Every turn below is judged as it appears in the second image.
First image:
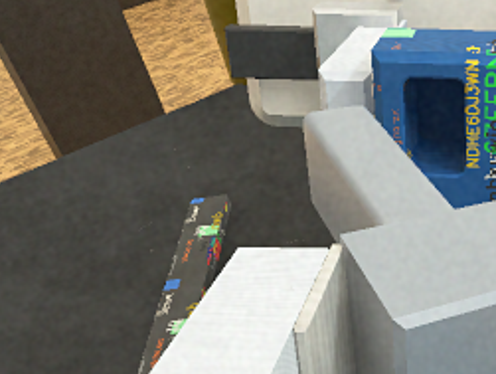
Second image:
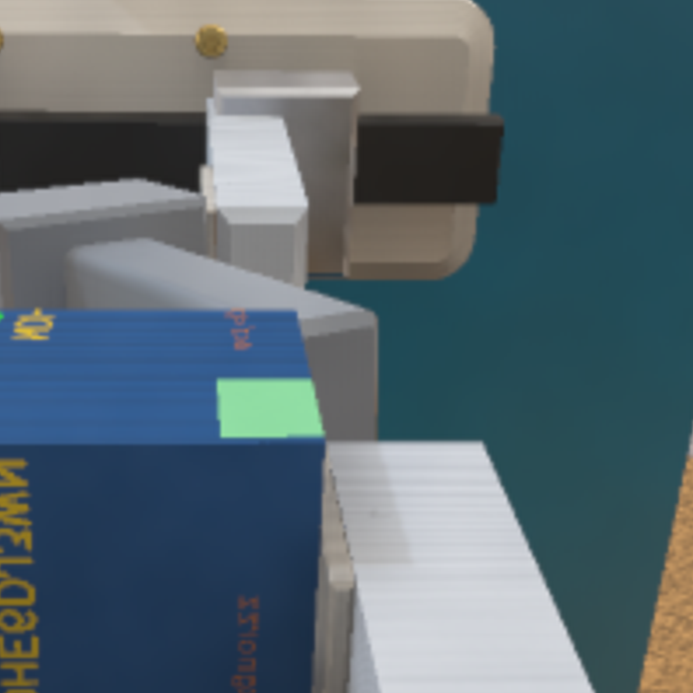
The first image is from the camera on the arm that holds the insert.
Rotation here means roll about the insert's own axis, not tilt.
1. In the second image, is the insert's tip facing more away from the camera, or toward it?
toward
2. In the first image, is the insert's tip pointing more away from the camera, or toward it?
away
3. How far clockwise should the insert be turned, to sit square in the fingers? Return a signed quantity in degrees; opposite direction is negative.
2
